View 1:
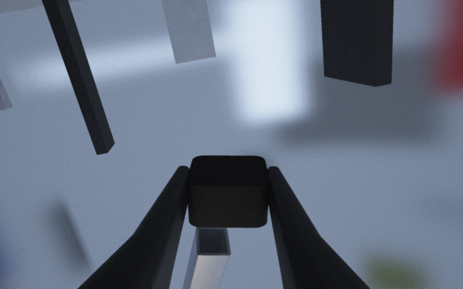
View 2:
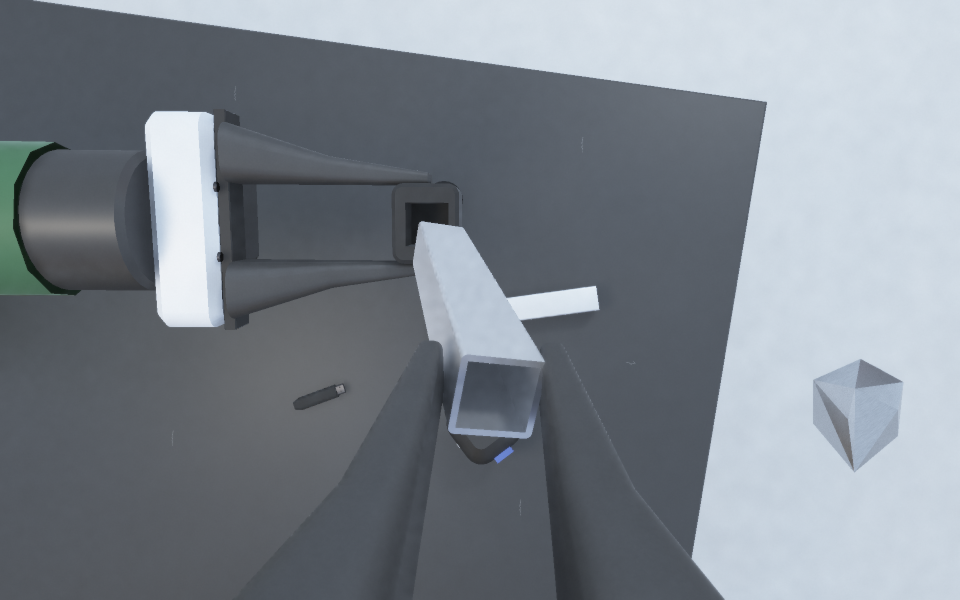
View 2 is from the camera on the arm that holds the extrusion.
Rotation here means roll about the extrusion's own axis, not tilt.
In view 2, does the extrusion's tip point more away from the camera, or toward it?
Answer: Away
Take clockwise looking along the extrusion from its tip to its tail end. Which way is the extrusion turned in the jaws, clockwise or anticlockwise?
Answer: Anticlockwise
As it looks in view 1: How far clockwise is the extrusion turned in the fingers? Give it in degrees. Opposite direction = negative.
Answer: -10.6
